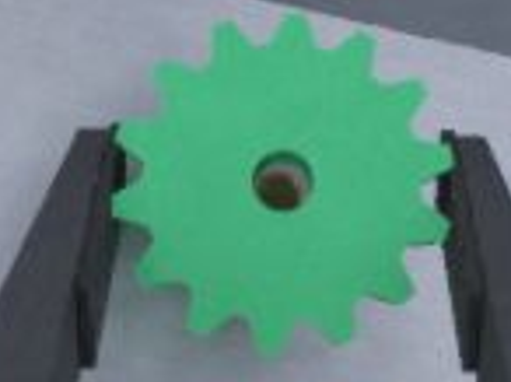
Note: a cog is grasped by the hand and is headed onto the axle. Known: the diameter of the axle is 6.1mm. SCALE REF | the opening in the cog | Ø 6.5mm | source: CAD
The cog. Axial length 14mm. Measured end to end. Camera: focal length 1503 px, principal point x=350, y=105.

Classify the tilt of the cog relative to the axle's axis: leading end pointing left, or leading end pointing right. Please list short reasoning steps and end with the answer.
Leading end at x=282, y=190
10 mm back along its center line: x=282, y=184
If it were straight, that would be at x=297, y=184
The difference has a component of 14.4 px left
At about 9.14 px/mm, that's 14.4 / 9.14 = 1.6 mm
Its tail end leans asin(1.6 / 10) = 9° that way, so its leading end points right
Answer: right

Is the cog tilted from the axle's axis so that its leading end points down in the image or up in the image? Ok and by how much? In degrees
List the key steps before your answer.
Leading end at x=282, y=190
10 mm back along its center line: x=282, y=184
If it were straight, that would be at x=297, y=184
The difference has a component of 0.1 px down in the image
At about 9.26 px/mm, that's 0.1 / 9.26 = 0.0 mm
Its tail end leans asin(0.0 / 10) = 0° that way
Answer: 0°

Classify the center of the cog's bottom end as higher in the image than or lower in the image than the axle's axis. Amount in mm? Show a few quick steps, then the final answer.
Leading end at x=282, y=190, axle at x=280, y=197
Gap along the axis ≈ 4.6 mm
Pushed straight on, it lands at x=275, y=193
Its miss has a component of 4.0 px up in the image
Scale that way ≈ 8.52 px/mm
Offset = 4.0 / 8.52 = 0.5 mm
Answer: higher, 0.5 mm

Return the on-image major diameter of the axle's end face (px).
39 px

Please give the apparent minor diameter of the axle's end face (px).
38 px

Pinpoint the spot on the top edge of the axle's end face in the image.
x=280, y=178

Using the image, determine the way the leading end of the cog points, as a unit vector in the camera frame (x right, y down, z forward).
[-0.05, 0.13, 0.99]

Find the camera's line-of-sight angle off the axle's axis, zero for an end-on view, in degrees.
10°

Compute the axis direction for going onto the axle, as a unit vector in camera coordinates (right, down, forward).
[-0.21, 0.13, 0.97]
